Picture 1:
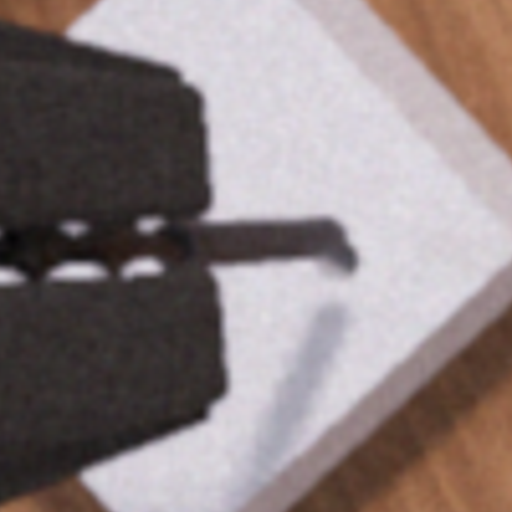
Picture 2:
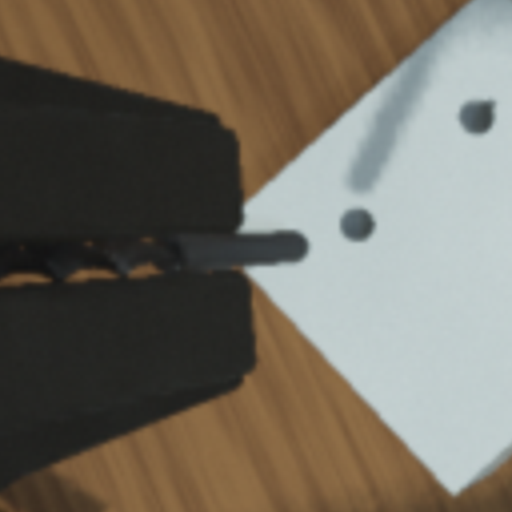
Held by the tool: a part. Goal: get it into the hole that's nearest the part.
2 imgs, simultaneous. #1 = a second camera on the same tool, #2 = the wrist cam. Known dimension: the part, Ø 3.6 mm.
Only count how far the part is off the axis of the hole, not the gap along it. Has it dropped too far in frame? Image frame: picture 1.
No
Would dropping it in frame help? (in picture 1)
Yes
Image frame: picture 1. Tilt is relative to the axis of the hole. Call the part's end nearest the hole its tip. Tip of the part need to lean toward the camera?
Yes
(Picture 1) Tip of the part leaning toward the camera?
No
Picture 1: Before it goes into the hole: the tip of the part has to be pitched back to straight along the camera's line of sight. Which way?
Toward the lens
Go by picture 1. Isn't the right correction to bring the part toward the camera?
No
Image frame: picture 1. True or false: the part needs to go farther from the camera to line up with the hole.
True
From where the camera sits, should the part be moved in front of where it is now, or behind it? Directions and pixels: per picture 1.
behind
